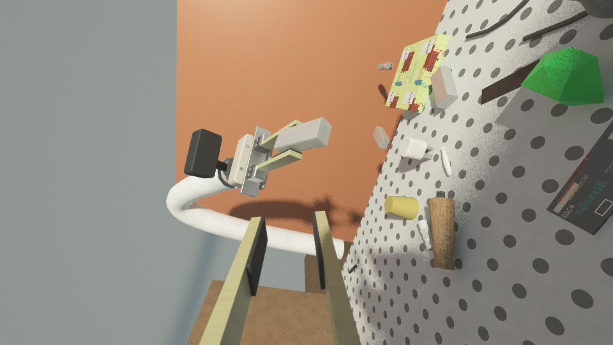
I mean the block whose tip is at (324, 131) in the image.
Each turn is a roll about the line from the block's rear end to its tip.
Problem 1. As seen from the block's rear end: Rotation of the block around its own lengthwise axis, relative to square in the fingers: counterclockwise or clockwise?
Counterclockwise
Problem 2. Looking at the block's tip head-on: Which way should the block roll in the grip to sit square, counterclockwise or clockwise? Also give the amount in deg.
9 deg counterclockwise
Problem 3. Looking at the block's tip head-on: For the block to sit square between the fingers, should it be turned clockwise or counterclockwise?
Counterclockwise
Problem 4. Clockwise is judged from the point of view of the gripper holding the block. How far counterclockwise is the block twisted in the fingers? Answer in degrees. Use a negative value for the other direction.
9
